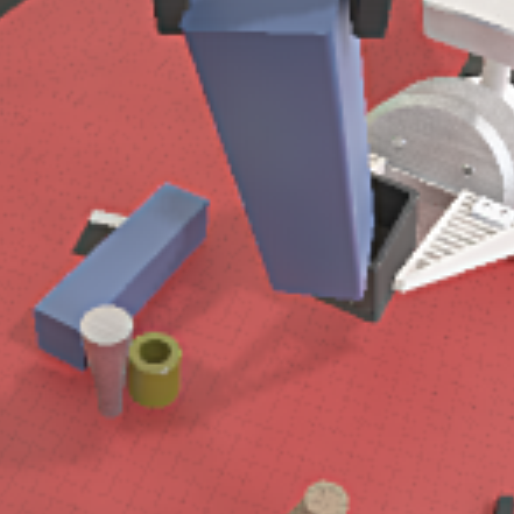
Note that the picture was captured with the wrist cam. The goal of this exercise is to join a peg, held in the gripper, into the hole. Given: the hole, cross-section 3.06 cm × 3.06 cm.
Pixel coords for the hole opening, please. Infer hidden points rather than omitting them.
[351, 210]

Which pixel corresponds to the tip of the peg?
[323, 254]

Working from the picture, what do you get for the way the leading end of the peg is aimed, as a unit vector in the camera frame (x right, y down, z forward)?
[0.12, 0.38, 0.92]

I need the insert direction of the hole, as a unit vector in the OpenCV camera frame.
[0.10, 0.40, 0.91]

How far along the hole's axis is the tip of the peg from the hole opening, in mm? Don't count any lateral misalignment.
4.5 mm

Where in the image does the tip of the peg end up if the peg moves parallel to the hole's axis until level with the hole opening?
[324, 261]

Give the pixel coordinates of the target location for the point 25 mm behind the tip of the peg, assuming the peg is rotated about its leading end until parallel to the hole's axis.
[317, 213]

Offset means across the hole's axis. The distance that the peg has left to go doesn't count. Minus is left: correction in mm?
10.7 mm

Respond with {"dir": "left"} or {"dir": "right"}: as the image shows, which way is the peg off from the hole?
{"dir": "left"}

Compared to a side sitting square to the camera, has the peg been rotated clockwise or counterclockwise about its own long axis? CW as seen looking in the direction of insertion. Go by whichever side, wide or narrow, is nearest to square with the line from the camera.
clockwise

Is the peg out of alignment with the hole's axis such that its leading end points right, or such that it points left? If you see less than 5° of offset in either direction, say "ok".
ok

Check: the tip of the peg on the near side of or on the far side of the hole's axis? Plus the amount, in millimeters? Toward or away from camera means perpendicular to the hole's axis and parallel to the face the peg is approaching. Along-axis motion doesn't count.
18.1 mm to the near side

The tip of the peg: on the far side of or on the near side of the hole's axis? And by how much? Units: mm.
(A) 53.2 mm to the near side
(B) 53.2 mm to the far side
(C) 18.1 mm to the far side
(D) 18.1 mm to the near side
D

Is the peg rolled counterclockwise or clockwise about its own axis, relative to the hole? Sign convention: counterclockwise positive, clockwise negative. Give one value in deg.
19

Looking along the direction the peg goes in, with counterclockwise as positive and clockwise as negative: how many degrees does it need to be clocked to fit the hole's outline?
-19°

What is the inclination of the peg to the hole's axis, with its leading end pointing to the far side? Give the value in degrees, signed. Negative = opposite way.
1
